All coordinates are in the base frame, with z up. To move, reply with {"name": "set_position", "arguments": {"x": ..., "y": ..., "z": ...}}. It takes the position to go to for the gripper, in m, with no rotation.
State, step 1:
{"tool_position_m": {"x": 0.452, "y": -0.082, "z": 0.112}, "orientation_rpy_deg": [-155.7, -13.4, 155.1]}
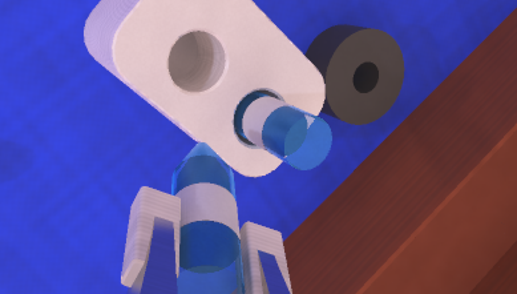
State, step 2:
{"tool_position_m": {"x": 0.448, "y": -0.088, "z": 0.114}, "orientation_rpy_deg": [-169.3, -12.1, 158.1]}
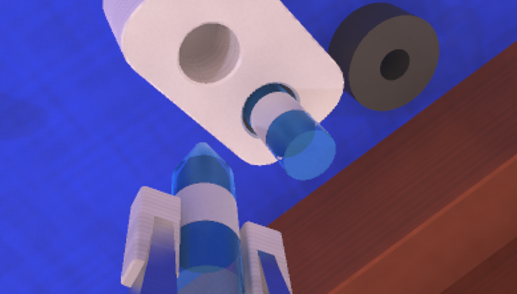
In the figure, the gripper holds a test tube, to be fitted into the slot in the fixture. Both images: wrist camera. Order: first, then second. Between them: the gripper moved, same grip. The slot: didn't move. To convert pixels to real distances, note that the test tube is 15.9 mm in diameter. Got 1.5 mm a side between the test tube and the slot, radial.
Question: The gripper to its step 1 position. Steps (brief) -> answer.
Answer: Now at {"x": 0.448, "y": -0.088, "z": 0.114}
Move by {"x": 0.004, "y": 0.006, "z": -0.002}
x: 0.448 + 0.004 = 0.452
y: -0.088 + 0.006 = -0.082
z: 0.114 - 0.002 = 0.112
So: {"name": "set_position", "arguments": {"x": 0.452, "y": -0.082, "z": 0.112}}
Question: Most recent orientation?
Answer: [-169.3, -12.1, 158.1]
